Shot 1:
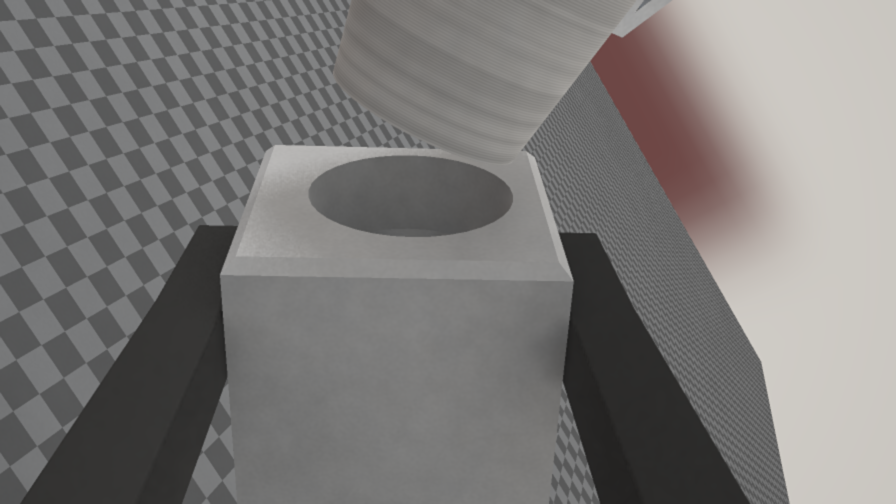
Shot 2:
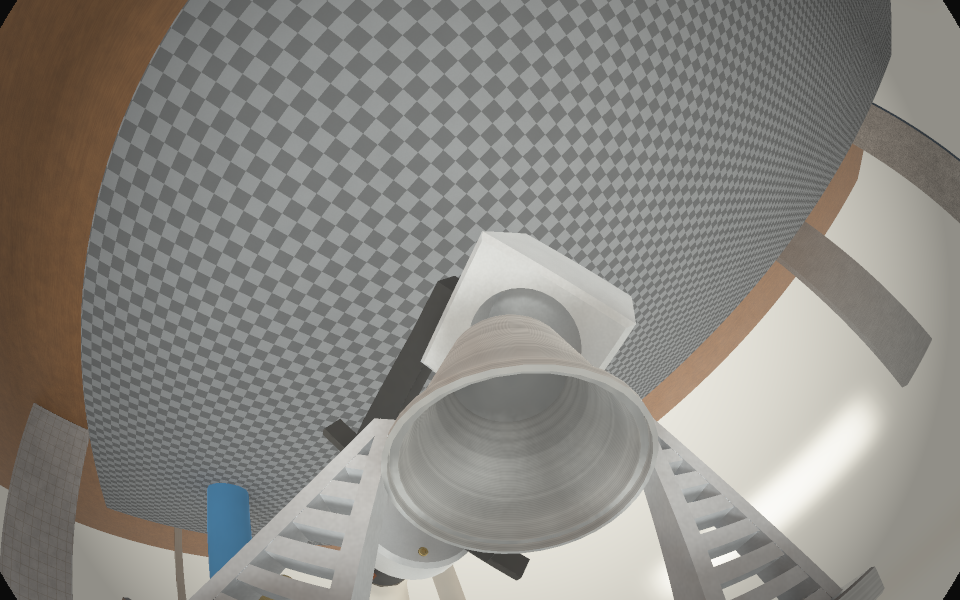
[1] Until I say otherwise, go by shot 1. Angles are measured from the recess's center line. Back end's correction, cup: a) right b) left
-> b
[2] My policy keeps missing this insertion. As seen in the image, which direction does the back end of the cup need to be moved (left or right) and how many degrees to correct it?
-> Left, 24 degrees
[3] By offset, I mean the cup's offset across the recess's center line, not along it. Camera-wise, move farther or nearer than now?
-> Farther
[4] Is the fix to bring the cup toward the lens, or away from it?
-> Away from the lens, 2 mm.
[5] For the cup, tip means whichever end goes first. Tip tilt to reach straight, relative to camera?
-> 4° away from the camera.
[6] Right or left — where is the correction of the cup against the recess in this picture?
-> Left
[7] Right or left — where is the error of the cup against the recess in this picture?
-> Right
